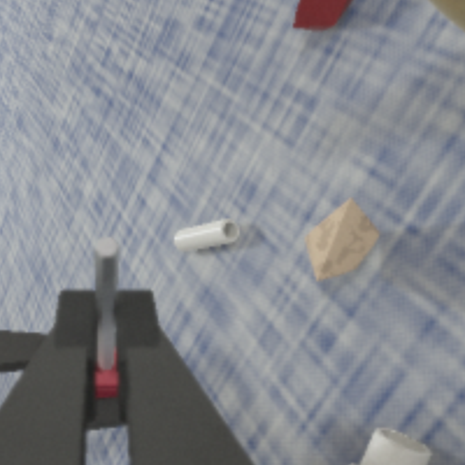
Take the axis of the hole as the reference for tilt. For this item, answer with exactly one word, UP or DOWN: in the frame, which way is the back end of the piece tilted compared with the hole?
UP
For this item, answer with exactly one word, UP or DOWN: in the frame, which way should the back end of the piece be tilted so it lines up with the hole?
DOWN
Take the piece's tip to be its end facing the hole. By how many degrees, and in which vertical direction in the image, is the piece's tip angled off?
2° down
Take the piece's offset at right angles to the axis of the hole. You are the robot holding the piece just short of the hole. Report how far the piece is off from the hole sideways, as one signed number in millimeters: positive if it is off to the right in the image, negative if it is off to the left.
+1.5 mm
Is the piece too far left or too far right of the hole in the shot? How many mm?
Right, 1.5 mm
